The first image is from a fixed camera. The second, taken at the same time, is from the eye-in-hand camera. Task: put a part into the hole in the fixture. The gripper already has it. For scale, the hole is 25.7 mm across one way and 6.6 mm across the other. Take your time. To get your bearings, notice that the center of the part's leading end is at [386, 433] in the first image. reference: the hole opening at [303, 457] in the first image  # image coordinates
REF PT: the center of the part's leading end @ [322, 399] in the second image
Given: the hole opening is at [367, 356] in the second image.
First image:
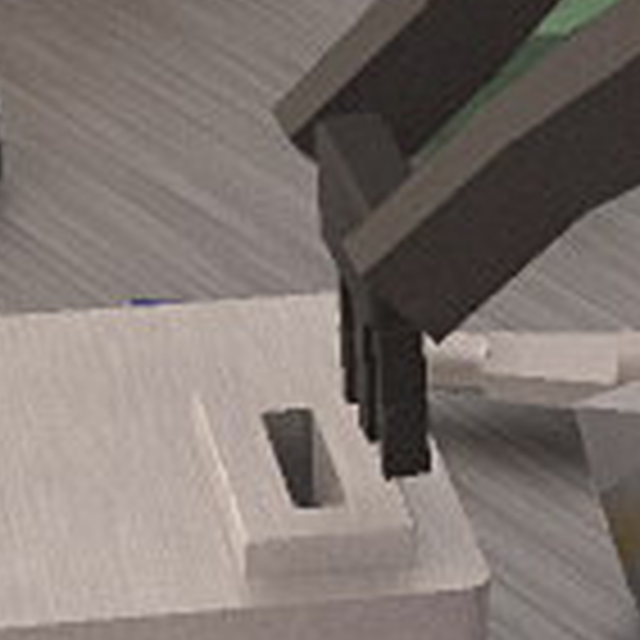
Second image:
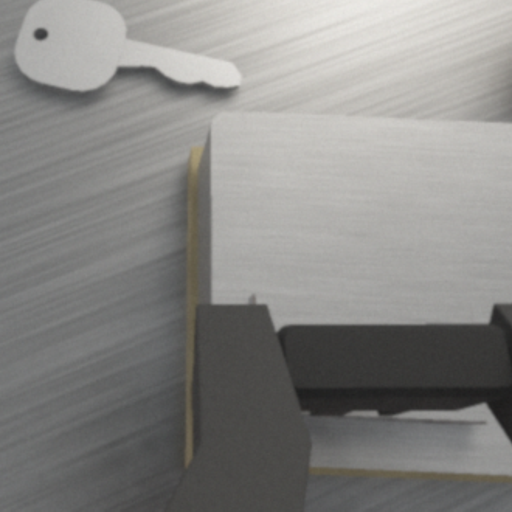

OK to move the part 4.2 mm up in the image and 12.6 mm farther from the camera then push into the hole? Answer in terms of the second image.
Not yet. Tilt the part's rear end 4° down in the image, pivoting on its leading end. Turn it 3° clockwise, as seen from its rear end. Then make that move, and slide it straight in.
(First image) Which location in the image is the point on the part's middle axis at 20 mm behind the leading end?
[379, 282]
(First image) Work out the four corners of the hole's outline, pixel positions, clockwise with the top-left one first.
[258, 411], [312, 407], [349, 504], [294, 509]
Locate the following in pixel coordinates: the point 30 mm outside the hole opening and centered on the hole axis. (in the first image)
[307, 231]
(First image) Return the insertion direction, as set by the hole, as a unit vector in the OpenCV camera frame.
[-0.04, 0.93, 0.36]
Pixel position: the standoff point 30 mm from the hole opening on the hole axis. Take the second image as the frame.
[437, 330]
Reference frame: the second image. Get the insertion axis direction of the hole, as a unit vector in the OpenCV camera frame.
[-0.02, 0.39, 0.92]
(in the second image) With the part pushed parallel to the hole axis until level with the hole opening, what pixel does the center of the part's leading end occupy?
[310, 402]
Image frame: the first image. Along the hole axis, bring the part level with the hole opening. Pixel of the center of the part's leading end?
[385, 492]
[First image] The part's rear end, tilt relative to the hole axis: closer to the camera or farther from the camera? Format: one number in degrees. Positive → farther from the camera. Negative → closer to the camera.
-1
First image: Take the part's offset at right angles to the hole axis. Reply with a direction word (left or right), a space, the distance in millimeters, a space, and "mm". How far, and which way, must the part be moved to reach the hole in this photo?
left 9.8 mm
